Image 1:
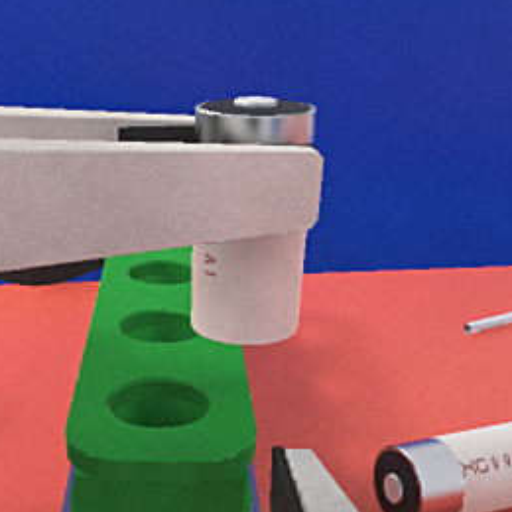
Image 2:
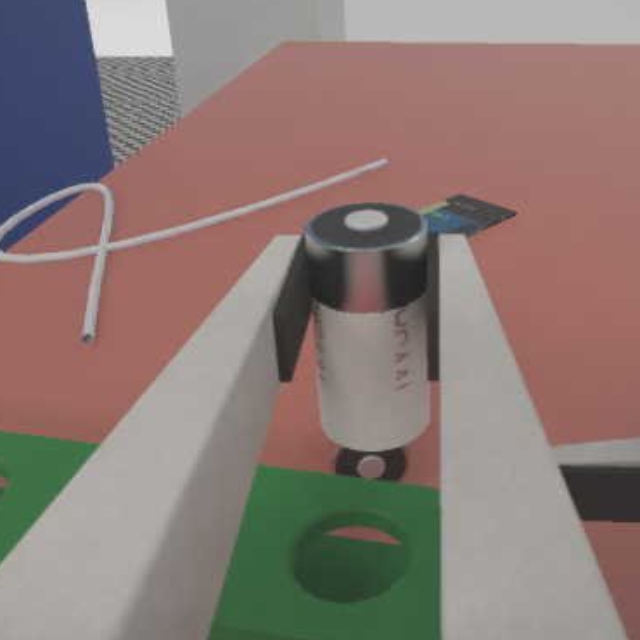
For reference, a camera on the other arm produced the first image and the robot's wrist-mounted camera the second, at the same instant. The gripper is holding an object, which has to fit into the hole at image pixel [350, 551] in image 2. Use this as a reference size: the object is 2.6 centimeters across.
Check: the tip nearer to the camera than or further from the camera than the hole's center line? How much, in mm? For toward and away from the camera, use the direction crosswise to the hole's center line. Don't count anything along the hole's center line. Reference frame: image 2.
19.5 mm further
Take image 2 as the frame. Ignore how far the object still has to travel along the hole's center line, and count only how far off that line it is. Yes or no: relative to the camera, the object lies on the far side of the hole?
Yes
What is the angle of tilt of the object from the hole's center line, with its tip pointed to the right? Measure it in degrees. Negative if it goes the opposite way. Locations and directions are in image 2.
1
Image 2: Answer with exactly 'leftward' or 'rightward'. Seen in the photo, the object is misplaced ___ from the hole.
rightward
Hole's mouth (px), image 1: (159, 401)
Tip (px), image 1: (244, 325)
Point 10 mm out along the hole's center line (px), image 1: (159, 366)
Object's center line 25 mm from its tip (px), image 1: (249, 223)
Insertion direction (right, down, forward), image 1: [0.00, 0.86, 0.51]
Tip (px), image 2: (375, 416)
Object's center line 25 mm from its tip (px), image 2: (371, 325)
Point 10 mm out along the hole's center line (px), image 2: (348, 517)
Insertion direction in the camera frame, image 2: [0.00, 0.92, 0.40]
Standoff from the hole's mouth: 21.7 mm
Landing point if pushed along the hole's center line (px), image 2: (378, 488)
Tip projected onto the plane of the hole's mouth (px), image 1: (239, 403)
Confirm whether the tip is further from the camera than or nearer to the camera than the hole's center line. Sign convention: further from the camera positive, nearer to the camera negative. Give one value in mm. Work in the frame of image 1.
-0.3
